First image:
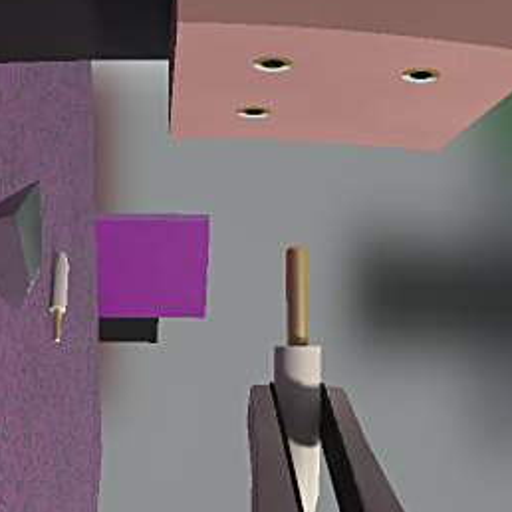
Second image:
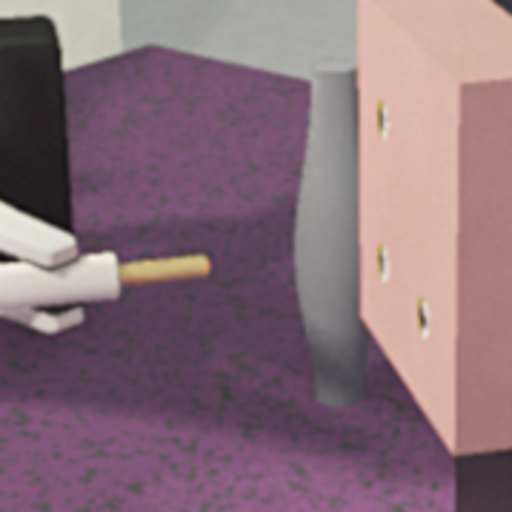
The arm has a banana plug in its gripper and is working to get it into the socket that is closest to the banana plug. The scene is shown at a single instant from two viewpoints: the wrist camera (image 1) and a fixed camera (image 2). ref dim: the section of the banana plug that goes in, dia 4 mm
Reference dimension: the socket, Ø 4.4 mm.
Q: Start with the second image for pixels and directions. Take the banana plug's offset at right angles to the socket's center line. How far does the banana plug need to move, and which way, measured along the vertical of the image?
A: 3.0 mm toward the bottom

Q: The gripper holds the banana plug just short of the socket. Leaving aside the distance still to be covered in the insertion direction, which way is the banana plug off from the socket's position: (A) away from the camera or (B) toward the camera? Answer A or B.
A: B

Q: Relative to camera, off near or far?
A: Near

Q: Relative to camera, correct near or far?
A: Far
